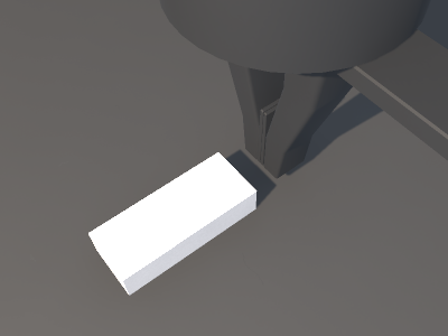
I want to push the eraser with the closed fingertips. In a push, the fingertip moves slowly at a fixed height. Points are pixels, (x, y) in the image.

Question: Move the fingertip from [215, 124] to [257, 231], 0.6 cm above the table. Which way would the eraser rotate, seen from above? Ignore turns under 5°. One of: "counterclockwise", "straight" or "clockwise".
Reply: clockwise
